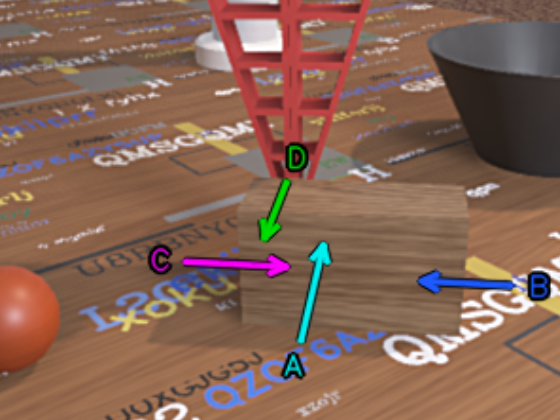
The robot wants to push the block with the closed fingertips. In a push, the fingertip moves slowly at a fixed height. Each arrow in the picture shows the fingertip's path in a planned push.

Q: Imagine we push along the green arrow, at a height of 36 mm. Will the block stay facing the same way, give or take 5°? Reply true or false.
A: false
